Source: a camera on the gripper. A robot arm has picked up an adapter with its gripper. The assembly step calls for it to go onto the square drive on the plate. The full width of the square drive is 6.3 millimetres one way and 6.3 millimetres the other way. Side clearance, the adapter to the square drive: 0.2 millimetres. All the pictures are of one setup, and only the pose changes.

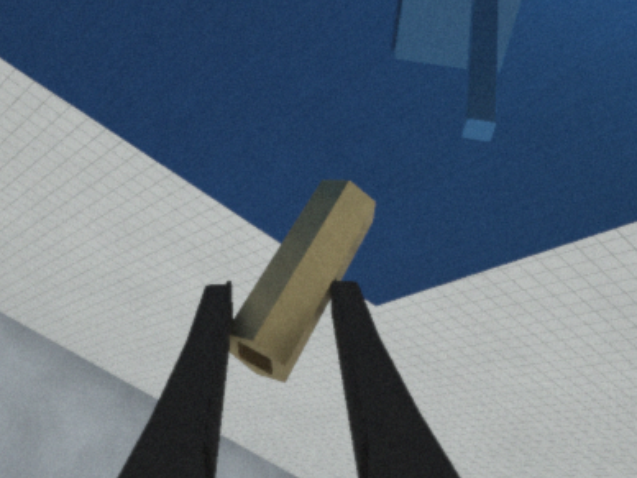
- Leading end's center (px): (347, 199)
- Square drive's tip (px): (478, 130)
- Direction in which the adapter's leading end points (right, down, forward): [0.49, -0.64, 0.59]

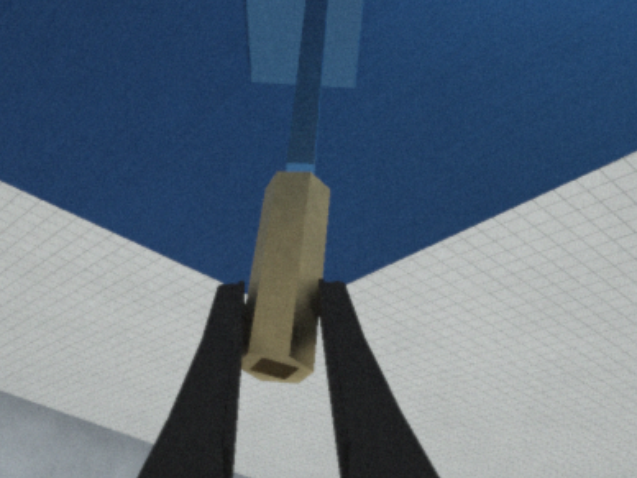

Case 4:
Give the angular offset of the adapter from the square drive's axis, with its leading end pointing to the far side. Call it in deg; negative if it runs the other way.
0
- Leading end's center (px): (297, 187)
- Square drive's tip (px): (300, 171)
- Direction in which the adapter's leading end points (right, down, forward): [0.14, -0.73, 0.66]

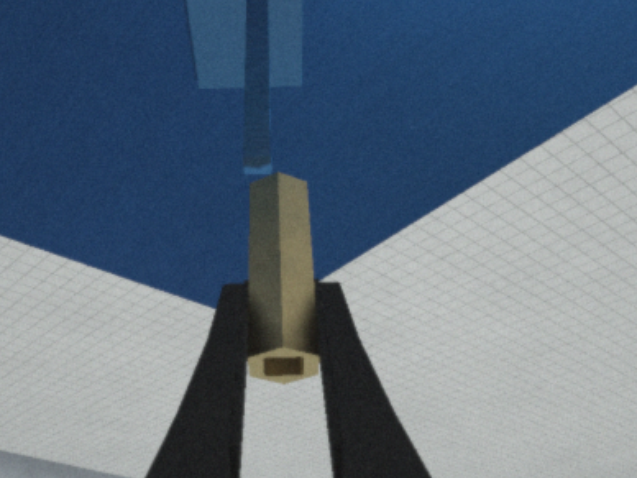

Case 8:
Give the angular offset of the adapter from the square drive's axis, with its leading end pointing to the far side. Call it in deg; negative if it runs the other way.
3
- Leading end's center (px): (278, 192)
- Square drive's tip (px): (257, 165)
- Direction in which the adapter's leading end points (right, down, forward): [-0.01, -0.69, 0.73]

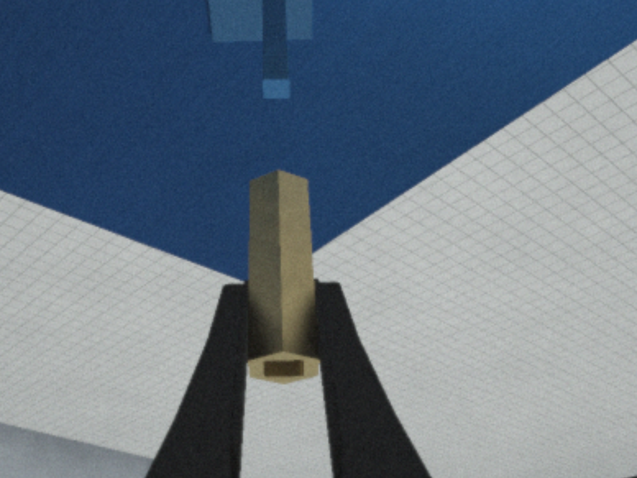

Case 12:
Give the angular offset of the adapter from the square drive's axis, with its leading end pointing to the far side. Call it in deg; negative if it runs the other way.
0
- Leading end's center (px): (278, 188)
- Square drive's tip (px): (276, 89)
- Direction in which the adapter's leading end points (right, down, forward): [-0.01, -0.72, 0.69]

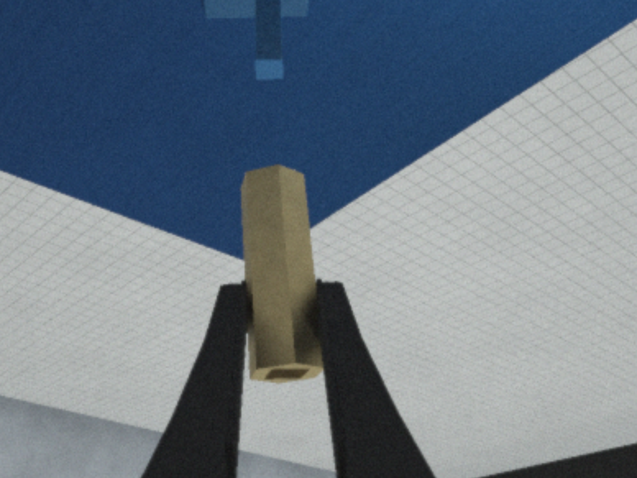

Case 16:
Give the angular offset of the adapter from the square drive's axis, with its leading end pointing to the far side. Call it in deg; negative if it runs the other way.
-6
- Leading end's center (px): (271, 180)
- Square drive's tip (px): (269, 69)
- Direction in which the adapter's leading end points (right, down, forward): [-0.07, -0.82, 0.57]

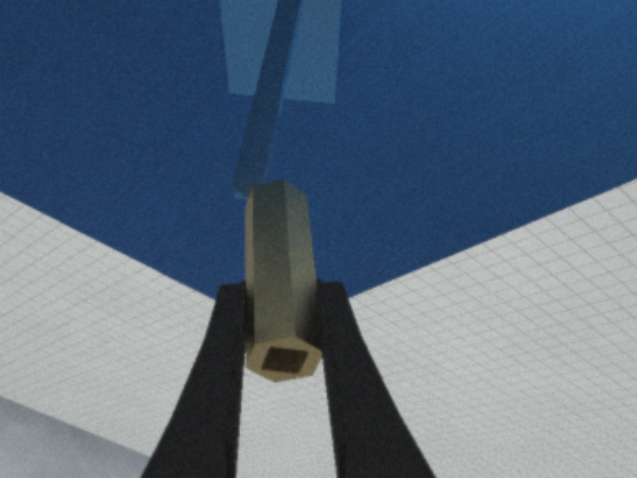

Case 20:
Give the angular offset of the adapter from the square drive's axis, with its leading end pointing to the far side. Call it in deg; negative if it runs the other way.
12
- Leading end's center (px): (275, 201)
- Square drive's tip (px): (247, 191)
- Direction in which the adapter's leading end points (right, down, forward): [-0.03, -0.59, 0.80]

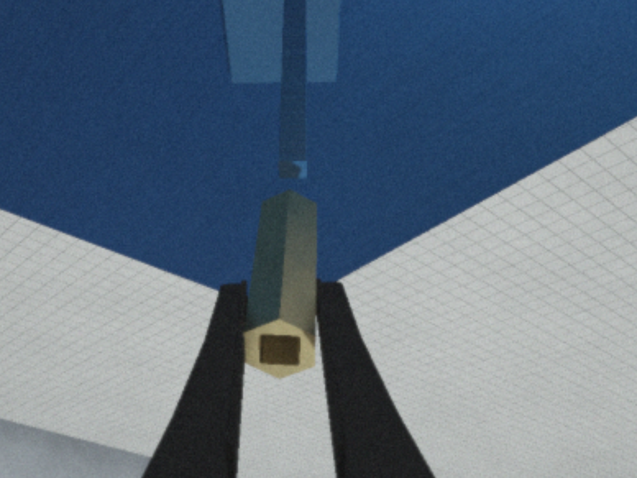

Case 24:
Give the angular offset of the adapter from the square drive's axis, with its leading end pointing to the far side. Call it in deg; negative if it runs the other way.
21
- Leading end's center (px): (289, 214)
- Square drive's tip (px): (292, 169)
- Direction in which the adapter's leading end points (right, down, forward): [0.07, -0.45, 0.89]

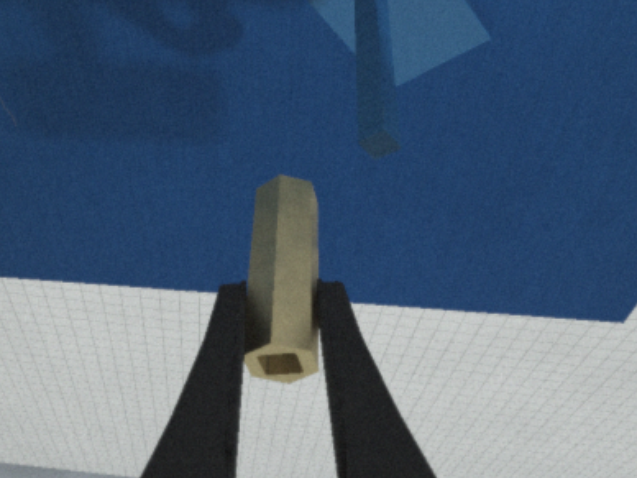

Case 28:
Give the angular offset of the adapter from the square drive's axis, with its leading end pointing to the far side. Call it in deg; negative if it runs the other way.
3
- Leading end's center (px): (287, 195)
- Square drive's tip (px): (379, 145)
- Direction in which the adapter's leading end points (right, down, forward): [0.05, -0.65, 0.76]
